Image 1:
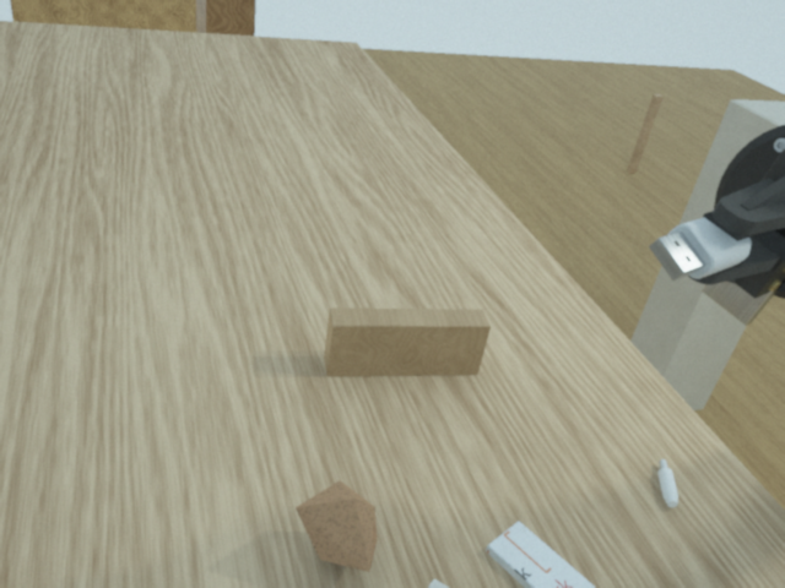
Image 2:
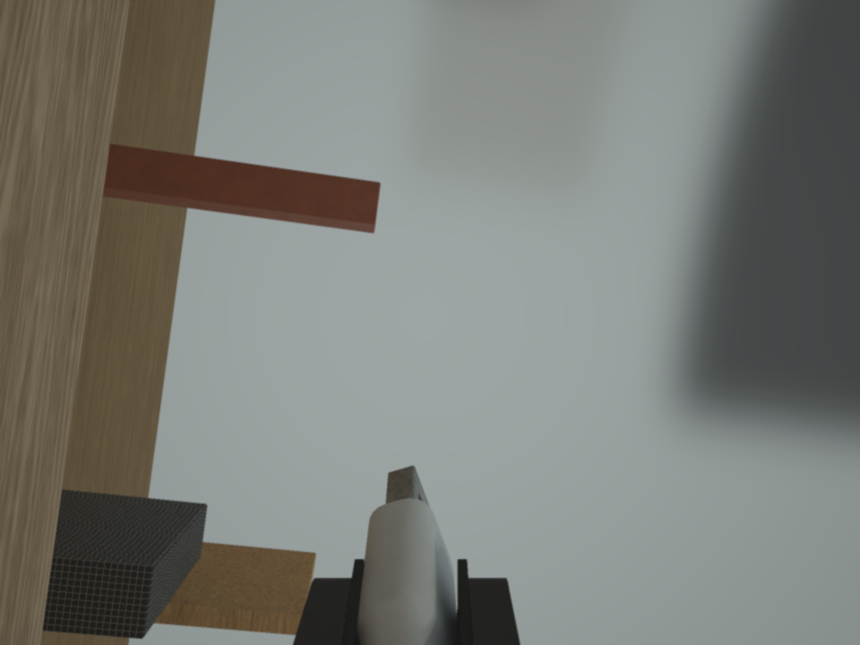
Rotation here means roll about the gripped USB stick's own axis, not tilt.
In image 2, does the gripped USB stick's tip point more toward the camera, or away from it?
away

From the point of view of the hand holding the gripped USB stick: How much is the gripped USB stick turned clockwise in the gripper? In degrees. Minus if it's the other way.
-18

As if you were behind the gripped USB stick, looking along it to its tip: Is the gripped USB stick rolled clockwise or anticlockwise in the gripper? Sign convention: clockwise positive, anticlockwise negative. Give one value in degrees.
-18

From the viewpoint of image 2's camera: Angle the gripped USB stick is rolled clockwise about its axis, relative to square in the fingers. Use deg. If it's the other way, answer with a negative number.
-18

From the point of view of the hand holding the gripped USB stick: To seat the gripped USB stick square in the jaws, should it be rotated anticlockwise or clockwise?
clockwise
